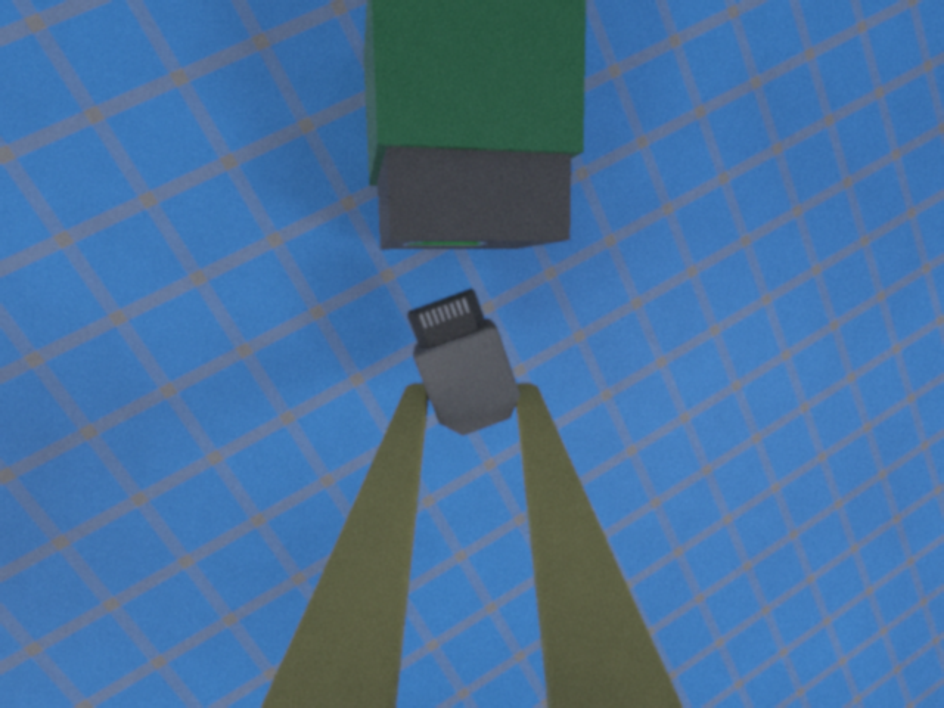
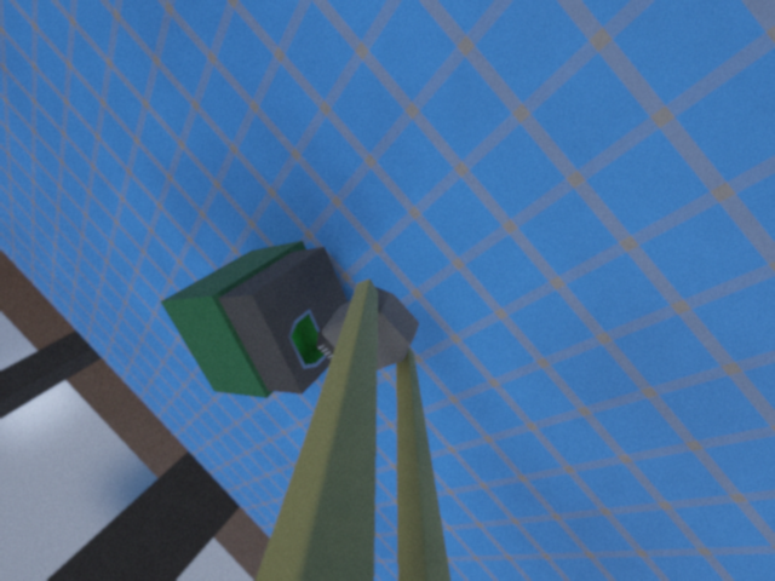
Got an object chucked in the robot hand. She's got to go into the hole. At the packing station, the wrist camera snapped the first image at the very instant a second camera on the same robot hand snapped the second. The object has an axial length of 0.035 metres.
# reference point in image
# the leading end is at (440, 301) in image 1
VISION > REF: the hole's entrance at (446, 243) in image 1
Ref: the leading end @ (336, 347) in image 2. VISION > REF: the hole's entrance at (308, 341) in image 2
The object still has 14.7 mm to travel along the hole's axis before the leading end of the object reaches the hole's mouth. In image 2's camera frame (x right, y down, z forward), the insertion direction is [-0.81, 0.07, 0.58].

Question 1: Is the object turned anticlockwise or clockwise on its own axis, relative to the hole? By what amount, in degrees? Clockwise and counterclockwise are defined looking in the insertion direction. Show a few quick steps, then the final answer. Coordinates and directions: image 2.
Across its leading end, its midline runs from (319, 330) to (353, 364)
Matched to the hole, that would run from (321, 327) to (351, 367)
So it's rolled about 9° anticlockwise
Answer: 9° anticlockwise
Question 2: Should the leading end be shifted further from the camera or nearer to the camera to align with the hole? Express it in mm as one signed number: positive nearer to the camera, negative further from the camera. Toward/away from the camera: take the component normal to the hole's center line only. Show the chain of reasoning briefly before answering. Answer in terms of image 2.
Image 2: leading end at (336, 347), hole at (308, 341)
Image 1: leading end at (440, 301), hole at (446, 243)
Let g be the gap along the axis, d the offset away from image 2's camera, and s the offset downward in image 2
s ≈ 2.1 mm
In image 2 it looks 10.3 mm out along the axis: 0.69 g + 0.73 d - 0.01 s = 10.3
In image 1 it looks 14.6 mm out along the axis: 1.0 g + 0.04 d - 0.04 s = 14.6
Solving: g = 14.7 mm, d = 0.3 mm
Answer: 0.3
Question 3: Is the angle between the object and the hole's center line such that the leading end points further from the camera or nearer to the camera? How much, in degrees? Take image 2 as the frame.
10° further
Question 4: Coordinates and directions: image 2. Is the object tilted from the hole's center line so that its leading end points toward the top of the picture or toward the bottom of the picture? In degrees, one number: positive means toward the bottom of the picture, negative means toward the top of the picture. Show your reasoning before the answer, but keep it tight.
Leading end at (336, 347)
30 mm back along its center line: (391, 321)
If it were straight, that would be at (404, 348)
The difference has a component of 26.3 px toward the top of the picture
At about 3.09 px/mm, that's 26.3 / 3.09 = 8.5 mm
Its rear end leans asin(8.5 / 30) = 16° that way, so its leading end points toward the bottom of the picture
Answer: 16
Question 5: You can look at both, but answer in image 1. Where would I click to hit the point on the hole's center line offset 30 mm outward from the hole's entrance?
(448, 359)
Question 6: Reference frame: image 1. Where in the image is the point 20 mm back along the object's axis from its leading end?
(466, 372)
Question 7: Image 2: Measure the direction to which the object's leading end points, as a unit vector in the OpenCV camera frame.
[-0.66, 0.36, 0.65]
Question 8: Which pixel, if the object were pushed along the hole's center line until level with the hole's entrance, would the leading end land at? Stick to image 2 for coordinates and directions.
(308, 347)
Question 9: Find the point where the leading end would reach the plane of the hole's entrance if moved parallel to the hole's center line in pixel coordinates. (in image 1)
(439, 243)
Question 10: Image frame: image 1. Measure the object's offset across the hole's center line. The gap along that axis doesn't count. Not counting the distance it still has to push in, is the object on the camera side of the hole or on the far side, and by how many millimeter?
On the camera side, 1.2 mm.
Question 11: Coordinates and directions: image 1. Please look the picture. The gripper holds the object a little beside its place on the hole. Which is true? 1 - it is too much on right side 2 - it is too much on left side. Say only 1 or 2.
2
